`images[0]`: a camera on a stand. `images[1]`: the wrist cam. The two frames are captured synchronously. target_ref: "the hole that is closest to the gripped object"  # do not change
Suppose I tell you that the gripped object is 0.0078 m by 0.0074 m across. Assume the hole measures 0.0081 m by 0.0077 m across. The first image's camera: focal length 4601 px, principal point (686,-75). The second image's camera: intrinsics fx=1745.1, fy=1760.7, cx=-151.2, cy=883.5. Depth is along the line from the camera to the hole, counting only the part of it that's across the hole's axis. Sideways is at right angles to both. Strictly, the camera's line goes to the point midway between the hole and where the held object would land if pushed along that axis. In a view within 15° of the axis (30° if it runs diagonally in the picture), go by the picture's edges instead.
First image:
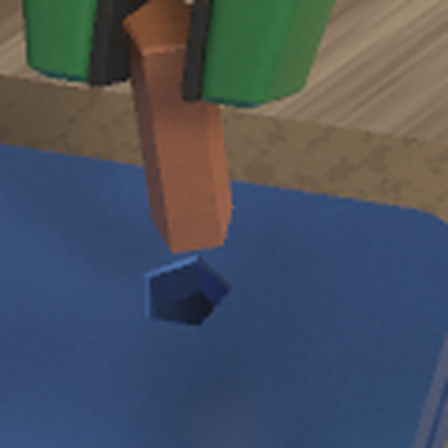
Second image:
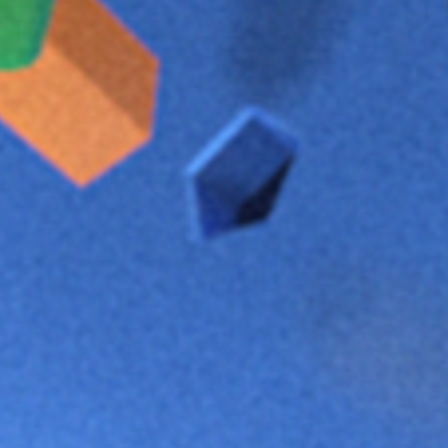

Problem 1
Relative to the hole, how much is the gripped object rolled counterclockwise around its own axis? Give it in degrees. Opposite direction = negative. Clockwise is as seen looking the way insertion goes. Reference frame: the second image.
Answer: 23
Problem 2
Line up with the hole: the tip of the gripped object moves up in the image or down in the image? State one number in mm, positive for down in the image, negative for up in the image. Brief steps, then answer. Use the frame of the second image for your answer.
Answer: Tip at (109,121), hole at (239,175)
Gap along the axis ≈ 12.3 mm
Pushed straight in, it lands at (228,218)
Its miss has a component of 40.2 px down in the image
Scale that way ≈ 17.47 px/mm
Offset = 40.2 / 17.47 = 2.3 mm
Answer: -2.3
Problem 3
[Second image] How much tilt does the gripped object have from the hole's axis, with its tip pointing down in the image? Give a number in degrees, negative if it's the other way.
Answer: 2
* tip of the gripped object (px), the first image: (194,226)
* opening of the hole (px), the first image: (184,292)
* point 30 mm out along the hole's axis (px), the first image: (152,94)
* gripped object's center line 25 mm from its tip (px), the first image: (168,48)
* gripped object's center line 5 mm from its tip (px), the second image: (58,75)
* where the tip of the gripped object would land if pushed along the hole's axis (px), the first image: (206,305)
